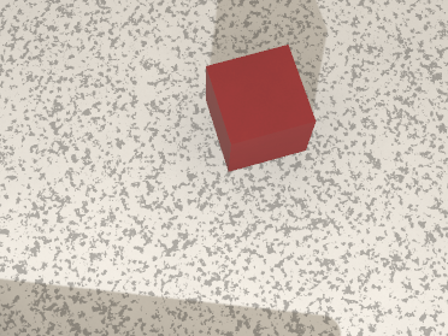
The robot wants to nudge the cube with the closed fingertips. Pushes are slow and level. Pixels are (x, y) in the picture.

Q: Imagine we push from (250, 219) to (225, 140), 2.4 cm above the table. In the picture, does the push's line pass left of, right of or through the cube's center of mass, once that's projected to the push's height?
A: Left of it

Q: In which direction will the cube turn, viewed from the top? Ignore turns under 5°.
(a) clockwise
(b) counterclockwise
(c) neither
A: a
